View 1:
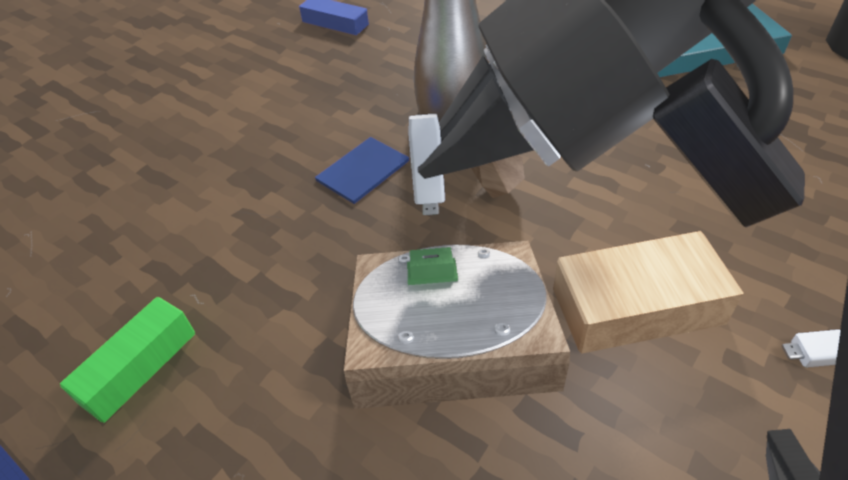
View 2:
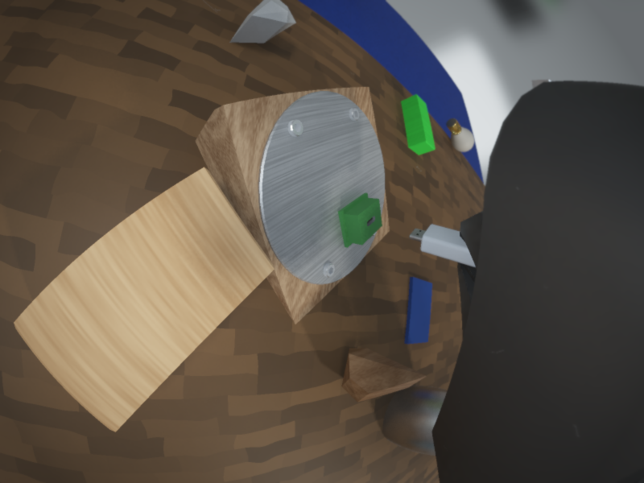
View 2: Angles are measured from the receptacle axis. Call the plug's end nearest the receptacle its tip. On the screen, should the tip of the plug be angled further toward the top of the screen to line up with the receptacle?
No

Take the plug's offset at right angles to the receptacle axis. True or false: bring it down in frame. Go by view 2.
False

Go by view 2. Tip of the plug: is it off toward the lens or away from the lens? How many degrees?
Toward the lens, 3°

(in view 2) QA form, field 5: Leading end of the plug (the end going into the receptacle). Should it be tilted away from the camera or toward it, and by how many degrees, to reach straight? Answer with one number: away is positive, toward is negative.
3°
